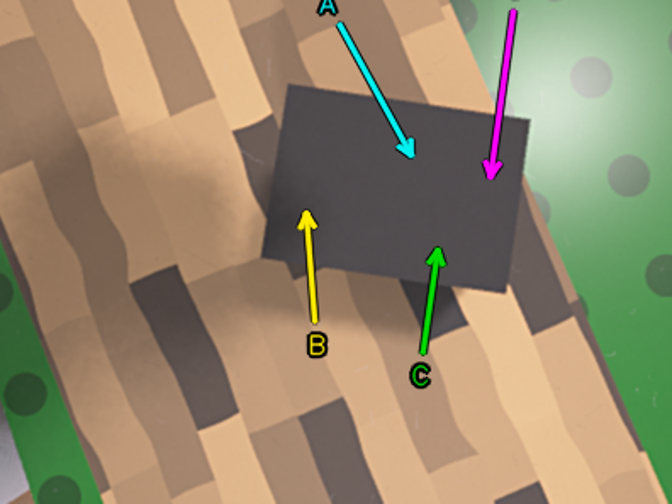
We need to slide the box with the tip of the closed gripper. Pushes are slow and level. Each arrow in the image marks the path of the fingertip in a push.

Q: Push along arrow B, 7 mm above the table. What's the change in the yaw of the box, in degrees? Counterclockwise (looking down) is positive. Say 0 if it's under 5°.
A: -35
